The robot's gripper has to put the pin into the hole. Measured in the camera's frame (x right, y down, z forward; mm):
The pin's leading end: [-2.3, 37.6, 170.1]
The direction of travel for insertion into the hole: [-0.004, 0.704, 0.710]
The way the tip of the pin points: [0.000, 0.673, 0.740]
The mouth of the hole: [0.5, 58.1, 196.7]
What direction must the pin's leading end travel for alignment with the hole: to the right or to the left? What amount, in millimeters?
Right, 3 mm
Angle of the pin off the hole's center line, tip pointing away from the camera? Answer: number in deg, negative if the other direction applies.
2
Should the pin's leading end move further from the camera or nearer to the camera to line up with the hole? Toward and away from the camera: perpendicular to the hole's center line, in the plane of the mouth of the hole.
Further
